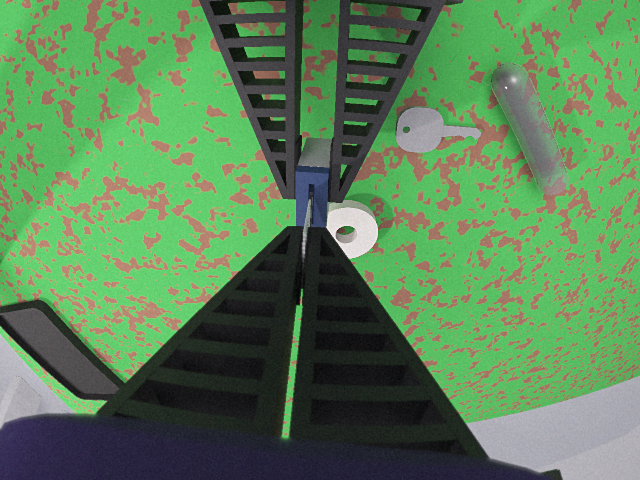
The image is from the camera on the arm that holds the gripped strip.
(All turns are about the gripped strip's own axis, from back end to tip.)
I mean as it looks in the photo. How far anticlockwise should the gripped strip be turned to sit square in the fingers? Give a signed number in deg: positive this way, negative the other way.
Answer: 0

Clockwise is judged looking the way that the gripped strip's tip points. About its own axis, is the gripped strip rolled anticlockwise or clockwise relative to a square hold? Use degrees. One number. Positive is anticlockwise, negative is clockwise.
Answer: 0
